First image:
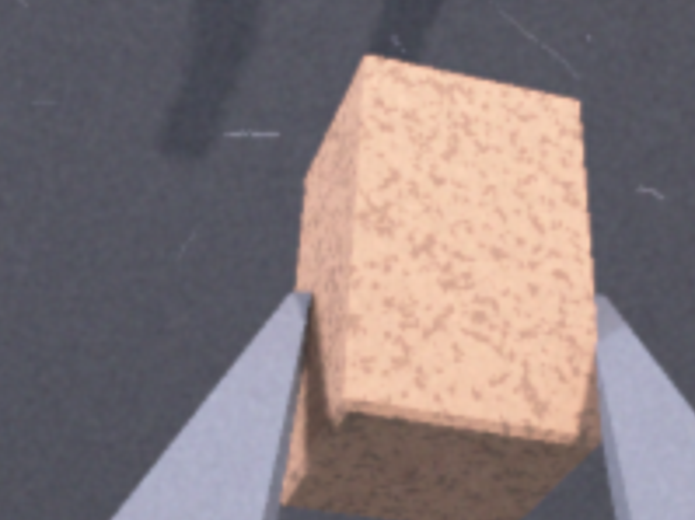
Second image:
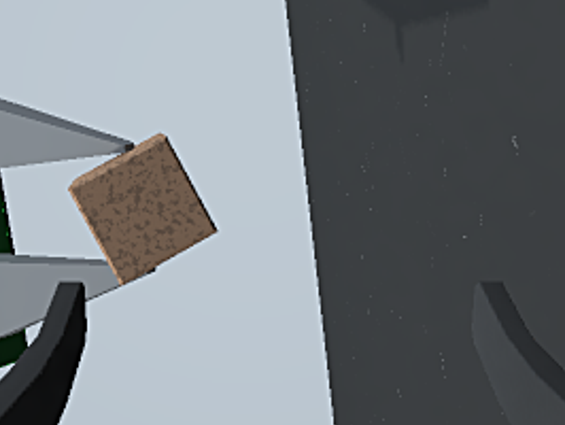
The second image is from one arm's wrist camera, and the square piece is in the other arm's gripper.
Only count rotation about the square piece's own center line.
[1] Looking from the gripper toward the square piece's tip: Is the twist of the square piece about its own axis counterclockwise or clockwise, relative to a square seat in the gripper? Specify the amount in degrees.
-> clockwise, 18 degrees
